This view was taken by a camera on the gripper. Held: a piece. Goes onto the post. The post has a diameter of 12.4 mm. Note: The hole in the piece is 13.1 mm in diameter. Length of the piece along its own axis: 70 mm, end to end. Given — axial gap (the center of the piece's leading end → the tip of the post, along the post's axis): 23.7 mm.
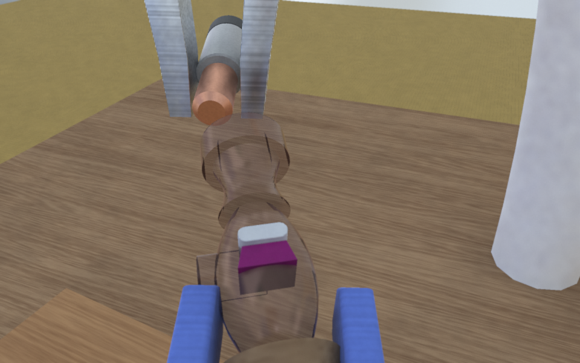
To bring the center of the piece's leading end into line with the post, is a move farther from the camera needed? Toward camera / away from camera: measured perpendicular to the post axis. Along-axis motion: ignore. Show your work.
Leading end at (242, 143), post at (211, 112)
Gap along the axis ≈ 23.7 mm
Pushed straight on, it lands at (249, 96)
Its miss has a component of 23.3 px closer to the camera
Scale that way ≈ 2.84 px/mm
Offset = 23.3 / 2.84 = 8.2 mm
Answer: Yes
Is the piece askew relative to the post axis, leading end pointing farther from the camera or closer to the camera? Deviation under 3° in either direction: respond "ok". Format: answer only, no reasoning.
Closer
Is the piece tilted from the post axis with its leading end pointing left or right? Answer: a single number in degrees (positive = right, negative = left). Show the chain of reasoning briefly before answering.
Leading end at (242, 143)
50 mm back along its center line: (274, 328)
If it were straight, that would be at (220, 309)
The difference has a component of 60.2 px right
At about 5.37 px/mm, that's 60.2 / 5.37 = 11.2 mm
Its rear end leans asin(11.2 / 50) = 13° that way, so its leading end points left
Answer: -13
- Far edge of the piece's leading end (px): (234, 171)
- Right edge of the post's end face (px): (225, 115)
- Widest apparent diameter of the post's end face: 28 px
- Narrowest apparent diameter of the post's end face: 23 px
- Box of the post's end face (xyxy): [197, 100, 225, 123]
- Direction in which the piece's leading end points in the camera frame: [-0.19, -0.76, 0.62]
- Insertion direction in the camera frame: [0.00, -0.65, 0.76]
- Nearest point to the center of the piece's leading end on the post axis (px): (199, 160)
